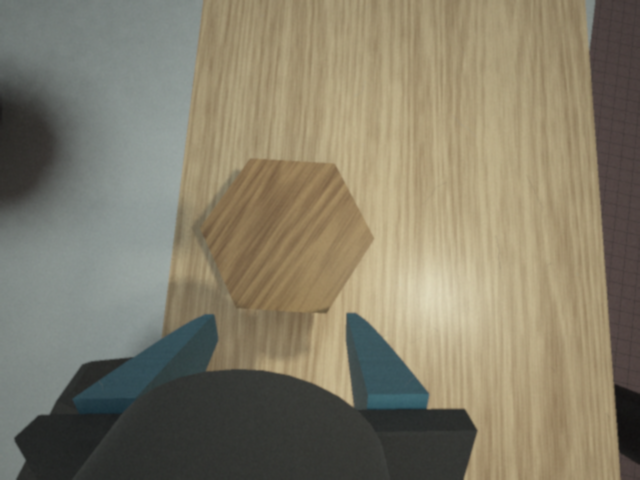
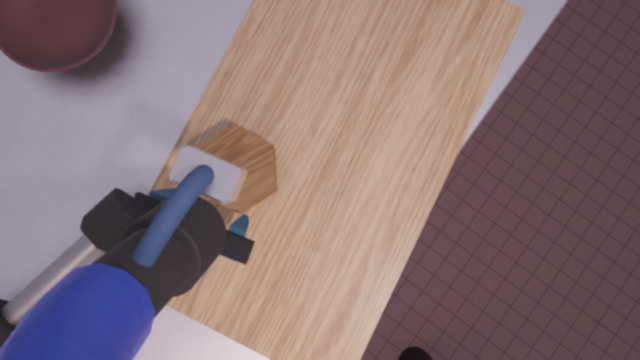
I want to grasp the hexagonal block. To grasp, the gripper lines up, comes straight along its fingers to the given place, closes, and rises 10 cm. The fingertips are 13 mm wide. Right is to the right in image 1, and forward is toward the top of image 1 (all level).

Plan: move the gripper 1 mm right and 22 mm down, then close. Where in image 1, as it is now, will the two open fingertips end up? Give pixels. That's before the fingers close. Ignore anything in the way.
(235, 315) and (342, 314)

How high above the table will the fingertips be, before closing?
13 mm

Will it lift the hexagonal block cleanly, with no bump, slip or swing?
No

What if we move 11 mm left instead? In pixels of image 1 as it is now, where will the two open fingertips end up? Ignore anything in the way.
(189, 326) and (319, 325)
